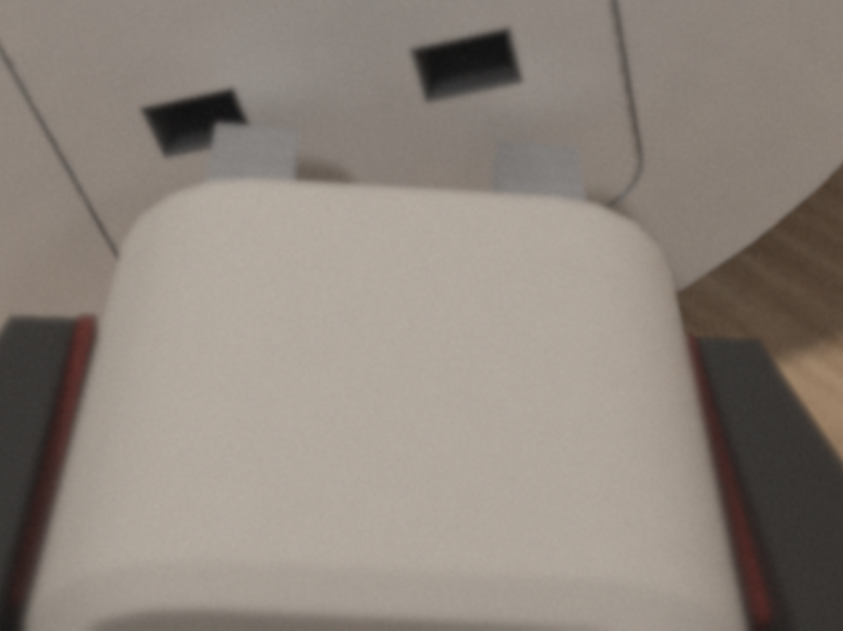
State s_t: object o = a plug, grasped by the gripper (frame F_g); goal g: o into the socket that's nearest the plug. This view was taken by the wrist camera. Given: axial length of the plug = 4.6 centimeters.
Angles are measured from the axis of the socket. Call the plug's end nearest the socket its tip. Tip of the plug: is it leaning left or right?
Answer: Right.
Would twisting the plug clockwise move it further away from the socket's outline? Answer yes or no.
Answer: Yes
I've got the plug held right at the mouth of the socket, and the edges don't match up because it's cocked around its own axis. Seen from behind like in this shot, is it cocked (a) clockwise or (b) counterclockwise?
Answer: a
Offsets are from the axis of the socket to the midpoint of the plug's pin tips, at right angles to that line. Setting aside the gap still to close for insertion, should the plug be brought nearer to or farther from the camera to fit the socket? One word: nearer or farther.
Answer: nearer
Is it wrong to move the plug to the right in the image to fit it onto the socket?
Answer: Yes
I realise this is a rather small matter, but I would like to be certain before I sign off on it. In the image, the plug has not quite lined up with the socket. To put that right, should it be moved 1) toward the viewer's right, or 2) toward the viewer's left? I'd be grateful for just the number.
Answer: 2
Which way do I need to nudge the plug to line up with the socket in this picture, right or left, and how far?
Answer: Left, 5 mm
